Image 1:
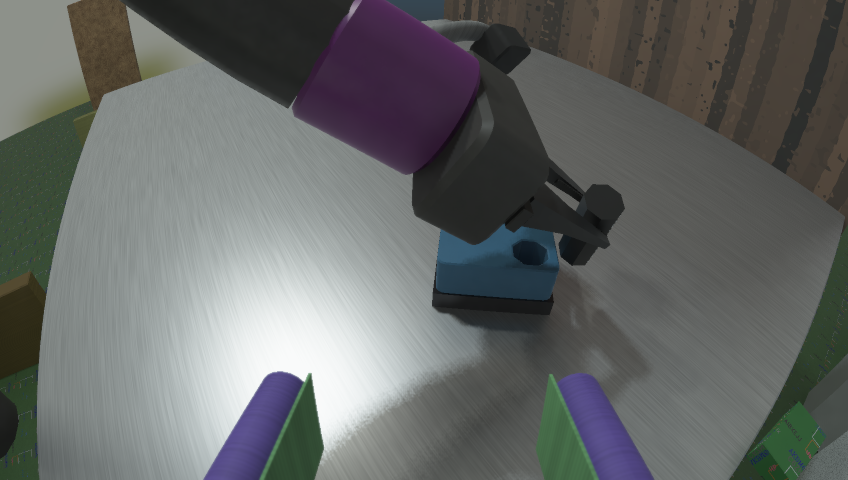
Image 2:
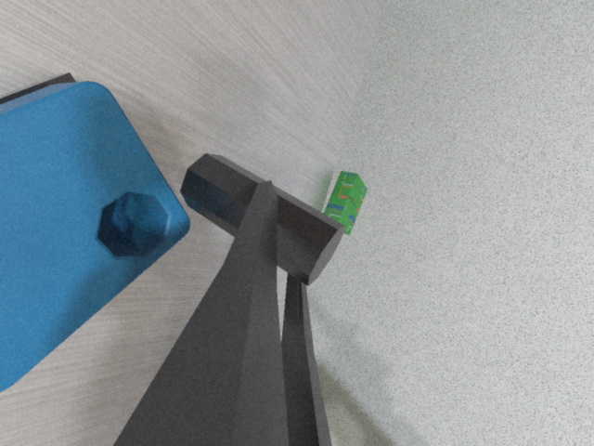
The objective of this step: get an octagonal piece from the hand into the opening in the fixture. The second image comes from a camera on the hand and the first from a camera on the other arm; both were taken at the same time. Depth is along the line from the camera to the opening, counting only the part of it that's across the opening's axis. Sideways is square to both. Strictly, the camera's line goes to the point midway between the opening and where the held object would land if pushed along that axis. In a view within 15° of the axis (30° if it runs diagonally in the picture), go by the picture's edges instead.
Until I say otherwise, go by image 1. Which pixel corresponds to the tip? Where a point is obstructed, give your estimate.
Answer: [575, 249]
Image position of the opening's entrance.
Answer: [530, 251]
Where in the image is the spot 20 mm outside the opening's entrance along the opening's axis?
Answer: [536, 229]
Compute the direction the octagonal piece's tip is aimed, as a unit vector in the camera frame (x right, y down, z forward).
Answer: [0.02, 0.48, 0.88]
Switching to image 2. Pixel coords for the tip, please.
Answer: [204, 180]
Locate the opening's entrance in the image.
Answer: [137, 226]
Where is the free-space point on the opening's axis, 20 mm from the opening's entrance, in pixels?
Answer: [165, 239]
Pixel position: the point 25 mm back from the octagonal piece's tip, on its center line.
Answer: [249, 207]
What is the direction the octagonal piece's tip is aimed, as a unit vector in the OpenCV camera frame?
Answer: [-0.82, -0.49, 0.29]
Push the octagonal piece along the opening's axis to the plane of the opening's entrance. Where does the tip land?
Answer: [197, 178]
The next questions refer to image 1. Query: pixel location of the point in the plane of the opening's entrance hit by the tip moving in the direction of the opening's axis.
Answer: [573, 254]
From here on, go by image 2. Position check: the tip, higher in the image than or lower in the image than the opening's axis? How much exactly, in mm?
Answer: 26.4 mm higher
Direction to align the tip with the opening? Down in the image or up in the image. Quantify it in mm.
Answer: 26.4 mm down
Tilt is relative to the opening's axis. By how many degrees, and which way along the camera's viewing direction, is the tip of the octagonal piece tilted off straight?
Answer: 17.5° toward the camera
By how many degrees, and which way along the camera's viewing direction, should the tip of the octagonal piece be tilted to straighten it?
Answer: 17.5° away from the camera
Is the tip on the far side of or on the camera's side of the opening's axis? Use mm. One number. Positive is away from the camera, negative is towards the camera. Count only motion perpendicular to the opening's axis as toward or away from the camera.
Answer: 17.9
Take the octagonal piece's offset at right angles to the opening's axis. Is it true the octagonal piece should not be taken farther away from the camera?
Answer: Yes
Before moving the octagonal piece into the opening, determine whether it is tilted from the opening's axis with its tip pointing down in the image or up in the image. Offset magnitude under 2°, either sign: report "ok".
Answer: up
